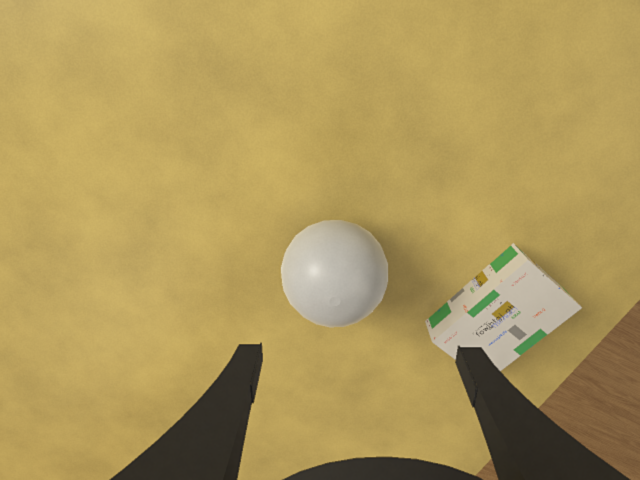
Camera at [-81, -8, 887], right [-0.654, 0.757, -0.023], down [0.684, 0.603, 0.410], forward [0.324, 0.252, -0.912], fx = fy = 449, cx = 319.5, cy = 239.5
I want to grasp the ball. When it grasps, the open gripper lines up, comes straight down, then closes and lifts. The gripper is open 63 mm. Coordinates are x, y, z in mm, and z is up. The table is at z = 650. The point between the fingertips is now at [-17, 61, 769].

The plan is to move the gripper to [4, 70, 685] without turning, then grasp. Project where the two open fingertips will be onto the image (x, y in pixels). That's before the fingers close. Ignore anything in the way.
[274, 282] and [396, 283]

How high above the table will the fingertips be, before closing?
35 mm

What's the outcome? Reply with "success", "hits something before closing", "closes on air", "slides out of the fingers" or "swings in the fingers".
success
